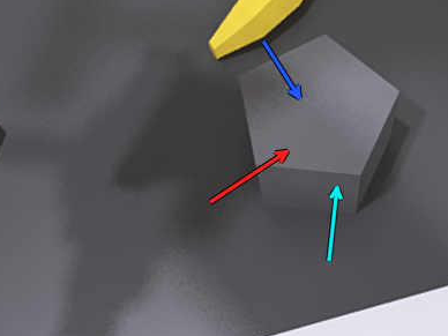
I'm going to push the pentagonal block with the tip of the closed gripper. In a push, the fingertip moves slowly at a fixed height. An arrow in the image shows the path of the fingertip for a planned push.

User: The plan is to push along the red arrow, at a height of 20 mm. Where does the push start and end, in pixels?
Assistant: From (211, 201) to (286, 151)

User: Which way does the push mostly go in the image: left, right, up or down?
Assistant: right

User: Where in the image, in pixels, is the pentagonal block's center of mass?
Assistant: (316, 130)

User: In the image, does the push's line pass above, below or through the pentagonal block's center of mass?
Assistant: Through it

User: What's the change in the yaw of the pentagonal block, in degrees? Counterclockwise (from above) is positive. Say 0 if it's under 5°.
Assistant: 0
